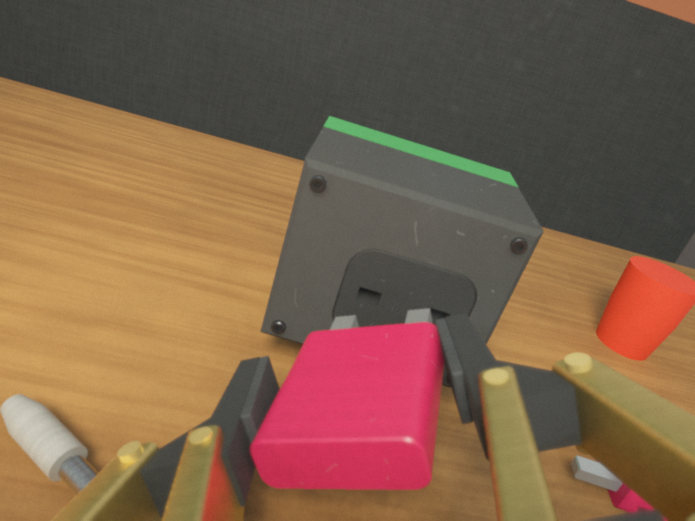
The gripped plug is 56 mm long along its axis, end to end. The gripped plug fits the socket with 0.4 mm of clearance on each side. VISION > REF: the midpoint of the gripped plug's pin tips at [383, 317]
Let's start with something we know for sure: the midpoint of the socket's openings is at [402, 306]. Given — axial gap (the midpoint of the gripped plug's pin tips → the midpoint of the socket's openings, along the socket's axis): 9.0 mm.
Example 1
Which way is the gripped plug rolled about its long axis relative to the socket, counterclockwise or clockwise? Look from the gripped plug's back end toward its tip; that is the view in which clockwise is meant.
counterclockwise
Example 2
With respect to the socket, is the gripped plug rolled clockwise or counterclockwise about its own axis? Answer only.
counterclockwise
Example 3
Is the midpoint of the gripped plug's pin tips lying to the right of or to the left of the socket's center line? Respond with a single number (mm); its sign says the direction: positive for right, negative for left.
-6
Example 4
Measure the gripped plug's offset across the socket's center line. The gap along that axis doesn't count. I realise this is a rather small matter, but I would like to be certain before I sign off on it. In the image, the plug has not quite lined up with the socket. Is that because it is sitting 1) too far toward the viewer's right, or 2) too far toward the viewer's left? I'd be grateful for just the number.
2
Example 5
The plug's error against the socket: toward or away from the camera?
Toward
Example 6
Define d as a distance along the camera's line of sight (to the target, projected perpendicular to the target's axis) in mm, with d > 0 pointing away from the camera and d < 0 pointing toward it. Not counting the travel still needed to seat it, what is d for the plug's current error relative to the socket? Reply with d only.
-1
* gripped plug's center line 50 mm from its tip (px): [344, 442]
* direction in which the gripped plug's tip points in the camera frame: [0.22, -0.44, 0.87]
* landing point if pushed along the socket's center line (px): [384, 301]
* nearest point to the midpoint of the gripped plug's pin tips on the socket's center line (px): [402, 322]
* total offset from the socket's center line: 6 mm
